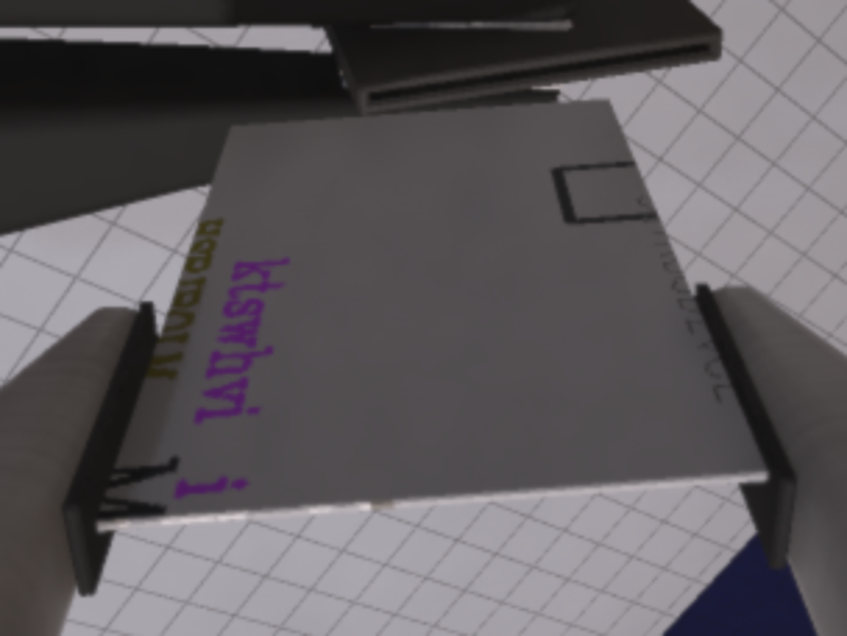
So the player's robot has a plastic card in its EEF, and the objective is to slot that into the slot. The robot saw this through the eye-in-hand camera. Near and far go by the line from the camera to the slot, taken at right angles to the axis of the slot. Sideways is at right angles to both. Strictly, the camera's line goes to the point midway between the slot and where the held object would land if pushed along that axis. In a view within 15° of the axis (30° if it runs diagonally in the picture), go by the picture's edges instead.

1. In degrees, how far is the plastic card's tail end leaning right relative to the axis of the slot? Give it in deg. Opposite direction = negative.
-8

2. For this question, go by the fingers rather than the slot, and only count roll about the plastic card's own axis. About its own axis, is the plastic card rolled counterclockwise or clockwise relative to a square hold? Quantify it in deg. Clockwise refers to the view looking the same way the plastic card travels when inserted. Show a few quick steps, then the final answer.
Across its leading end, its midline runs from (241, 127) to (598, 101)
Square in the fingers, that would run from (240, 119) to (598, 109)
So it's rolled about 3° counterclockwise
Answer: Counterclockwise, 3 degrees

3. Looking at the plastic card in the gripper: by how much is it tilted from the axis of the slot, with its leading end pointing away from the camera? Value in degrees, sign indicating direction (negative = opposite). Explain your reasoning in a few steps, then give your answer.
Leading end at (420, 114)
50 mm back along its center line: (425, 284)
If it were straight, that would be at (525, 319)
The difference has a component of 73.9 px towards the camera
At about 7.23 px/mm, that's 73.9 / 7.23 = 10.2 mm
Its tail end leans asin(10.2 / 50) = 12° that way, so its leading end points away from the camera
Answer: +12
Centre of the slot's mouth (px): (546, 72)
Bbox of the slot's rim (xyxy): [376, 44, 707, 102]
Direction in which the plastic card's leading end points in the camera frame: [-0.04, -0.44, 0.90]
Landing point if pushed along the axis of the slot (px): (408, 90)
